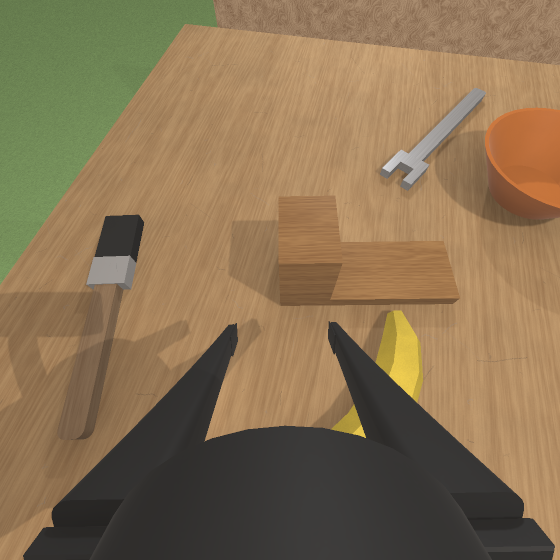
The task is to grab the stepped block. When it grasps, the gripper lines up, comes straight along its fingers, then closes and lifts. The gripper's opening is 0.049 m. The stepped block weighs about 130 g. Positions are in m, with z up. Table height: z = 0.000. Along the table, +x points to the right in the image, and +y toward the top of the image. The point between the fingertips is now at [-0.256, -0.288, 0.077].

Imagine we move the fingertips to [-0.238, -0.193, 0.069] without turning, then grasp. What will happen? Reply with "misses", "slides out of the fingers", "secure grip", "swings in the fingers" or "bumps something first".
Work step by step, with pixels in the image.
Open fingertips: [272, 204] and [342, 202]
Their height above the table: 0.069 m
Way in: clear.
The fingers overlap it by 0.008 m from their tips.
Width at the pads: 0.039 m
Once gripped, the pads press on it head-on.
Weight: about 130 g
Center of mass: [332, 260]
The pads can hold that.
Answer: secure grip
